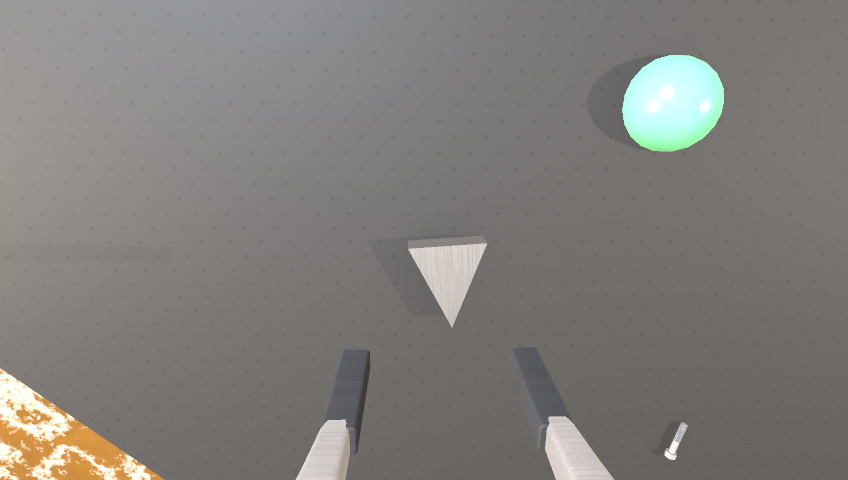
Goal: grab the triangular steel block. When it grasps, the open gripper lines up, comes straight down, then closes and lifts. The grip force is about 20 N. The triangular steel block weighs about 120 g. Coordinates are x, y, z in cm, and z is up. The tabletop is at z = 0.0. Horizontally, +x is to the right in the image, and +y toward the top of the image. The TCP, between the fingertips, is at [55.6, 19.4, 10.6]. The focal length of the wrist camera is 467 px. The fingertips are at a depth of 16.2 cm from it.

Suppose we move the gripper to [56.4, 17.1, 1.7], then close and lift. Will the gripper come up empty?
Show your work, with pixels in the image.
Open fingertips: [399, 307] and [488, 307]
Their height above the table: 1.7 cm
Way in: clear.
Between the pads: nothing. They close 0.2 cm short of it.
Answer: Yes.

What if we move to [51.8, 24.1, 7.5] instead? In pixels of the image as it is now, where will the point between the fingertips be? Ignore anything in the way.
[334, 206]

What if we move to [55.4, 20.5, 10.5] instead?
[432, 328]

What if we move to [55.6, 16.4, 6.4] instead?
[433, 366]

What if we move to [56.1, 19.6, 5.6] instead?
[444, 294]

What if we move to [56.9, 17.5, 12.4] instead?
[481, 437]

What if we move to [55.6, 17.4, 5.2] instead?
[432, 334]

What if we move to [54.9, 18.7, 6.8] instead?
[417, 324]
